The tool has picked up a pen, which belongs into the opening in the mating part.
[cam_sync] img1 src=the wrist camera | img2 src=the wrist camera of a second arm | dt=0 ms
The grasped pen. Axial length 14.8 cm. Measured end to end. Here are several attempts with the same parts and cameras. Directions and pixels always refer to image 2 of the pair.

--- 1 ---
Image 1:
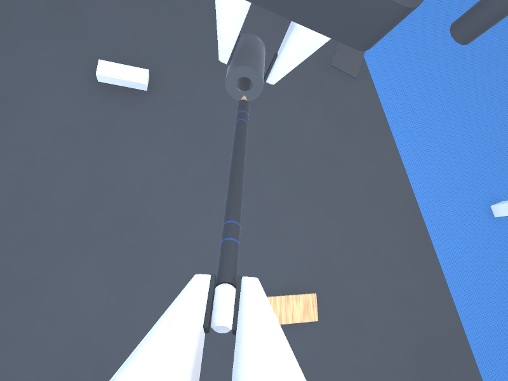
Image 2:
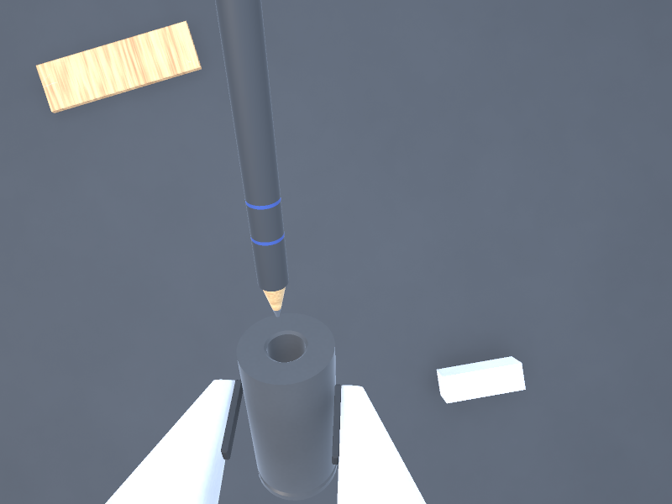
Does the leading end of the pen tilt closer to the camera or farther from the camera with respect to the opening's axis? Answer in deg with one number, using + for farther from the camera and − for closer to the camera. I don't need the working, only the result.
2
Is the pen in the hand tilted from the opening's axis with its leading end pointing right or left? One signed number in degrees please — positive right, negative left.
1
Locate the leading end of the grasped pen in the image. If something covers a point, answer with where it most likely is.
(277, 316)

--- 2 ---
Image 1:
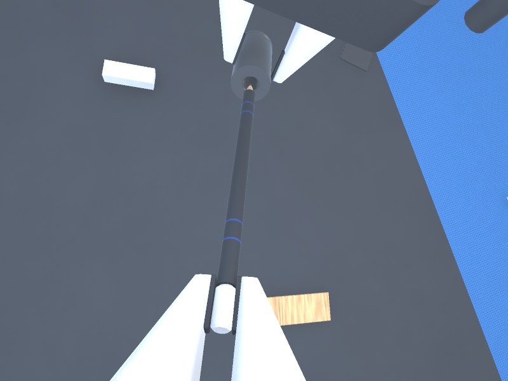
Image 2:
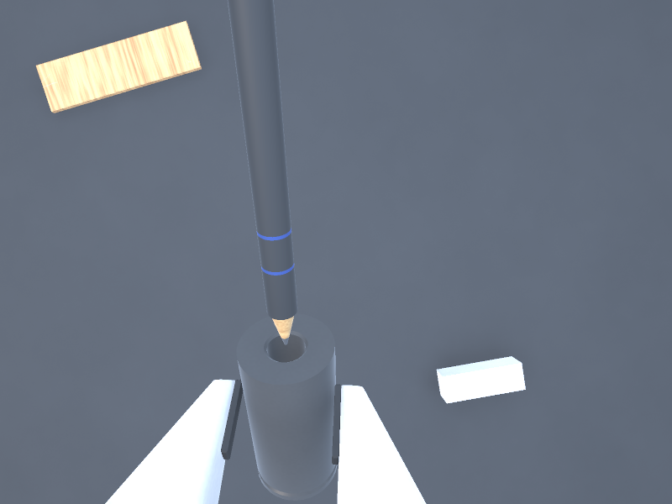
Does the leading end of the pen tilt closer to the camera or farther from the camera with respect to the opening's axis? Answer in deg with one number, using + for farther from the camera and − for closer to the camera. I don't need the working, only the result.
0
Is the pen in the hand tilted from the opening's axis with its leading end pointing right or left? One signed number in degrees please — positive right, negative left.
0
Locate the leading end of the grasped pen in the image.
(285, 343)

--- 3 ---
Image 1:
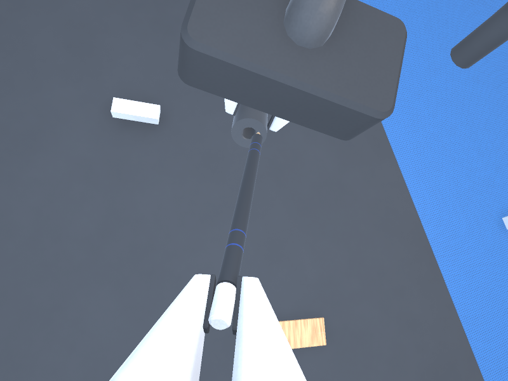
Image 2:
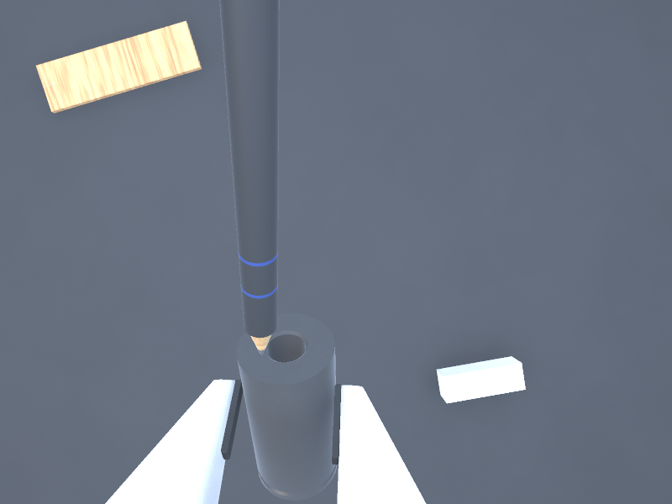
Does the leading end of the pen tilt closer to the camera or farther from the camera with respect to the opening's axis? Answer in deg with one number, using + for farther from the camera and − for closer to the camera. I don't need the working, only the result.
11
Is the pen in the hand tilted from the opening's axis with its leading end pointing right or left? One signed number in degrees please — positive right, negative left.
-4
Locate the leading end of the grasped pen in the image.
(261, 353)

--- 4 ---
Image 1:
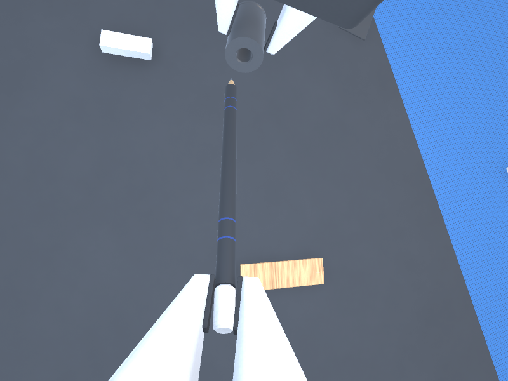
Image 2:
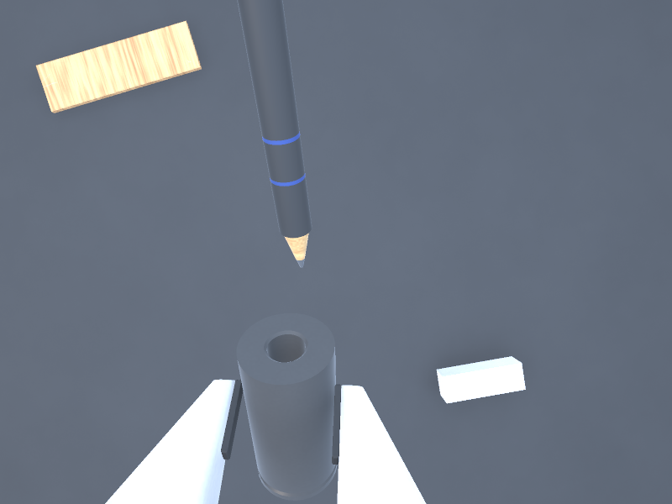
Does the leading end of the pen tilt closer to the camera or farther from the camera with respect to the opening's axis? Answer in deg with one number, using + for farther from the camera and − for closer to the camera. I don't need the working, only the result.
4
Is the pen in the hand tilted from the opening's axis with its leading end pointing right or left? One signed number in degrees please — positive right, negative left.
4
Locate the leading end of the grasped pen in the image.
(301, 266)

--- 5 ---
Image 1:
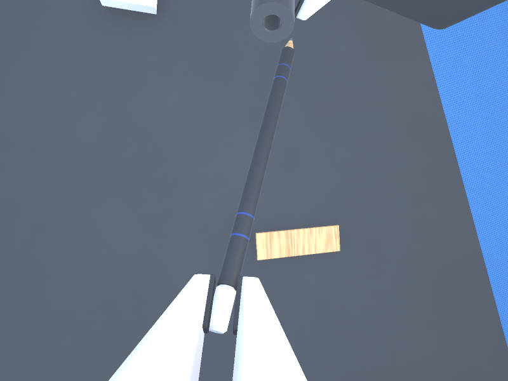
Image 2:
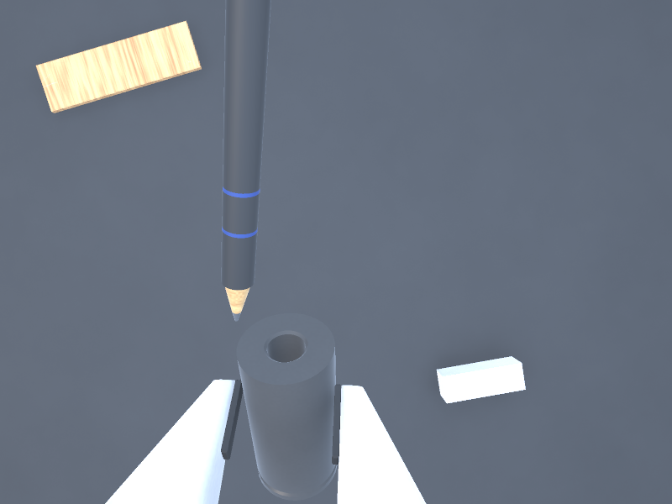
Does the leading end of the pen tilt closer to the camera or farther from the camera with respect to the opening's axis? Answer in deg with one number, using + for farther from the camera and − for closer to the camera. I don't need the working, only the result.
-2
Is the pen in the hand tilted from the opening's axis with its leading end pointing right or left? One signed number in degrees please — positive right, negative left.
-9
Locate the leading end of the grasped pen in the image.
(236, 320)
